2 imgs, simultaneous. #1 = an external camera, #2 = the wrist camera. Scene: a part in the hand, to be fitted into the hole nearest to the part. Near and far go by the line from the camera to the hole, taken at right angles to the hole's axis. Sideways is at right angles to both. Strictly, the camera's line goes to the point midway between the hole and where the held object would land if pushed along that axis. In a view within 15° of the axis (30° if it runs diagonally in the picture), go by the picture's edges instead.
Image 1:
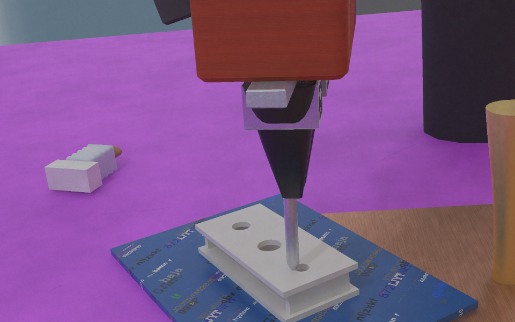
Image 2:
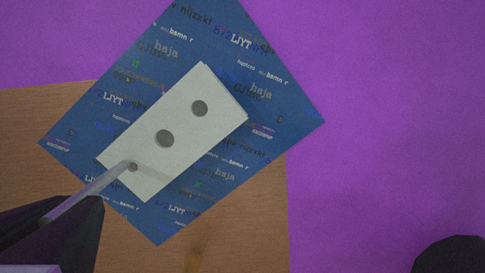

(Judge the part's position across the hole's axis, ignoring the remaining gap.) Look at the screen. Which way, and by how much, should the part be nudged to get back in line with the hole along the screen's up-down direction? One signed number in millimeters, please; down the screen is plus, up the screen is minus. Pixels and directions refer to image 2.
+3.9 mm

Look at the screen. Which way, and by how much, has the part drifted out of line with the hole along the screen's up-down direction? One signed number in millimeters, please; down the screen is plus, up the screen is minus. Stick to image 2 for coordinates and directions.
-3.9 mm

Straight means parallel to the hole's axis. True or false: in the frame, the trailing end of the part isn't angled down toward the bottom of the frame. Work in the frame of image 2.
False

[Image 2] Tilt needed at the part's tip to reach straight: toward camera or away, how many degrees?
Toward, 2°
